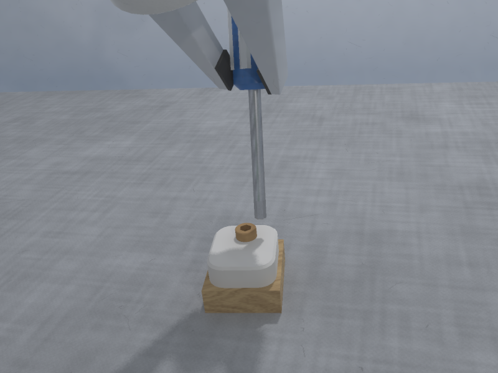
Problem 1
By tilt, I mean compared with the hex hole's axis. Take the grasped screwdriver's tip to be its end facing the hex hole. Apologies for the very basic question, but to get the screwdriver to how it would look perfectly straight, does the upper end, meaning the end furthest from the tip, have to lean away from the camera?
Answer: No
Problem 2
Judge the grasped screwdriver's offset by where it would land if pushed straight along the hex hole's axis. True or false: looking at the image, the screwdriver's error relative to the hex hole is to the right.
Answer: True
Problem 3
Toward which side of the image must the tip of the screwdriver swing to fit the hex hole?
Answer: Right
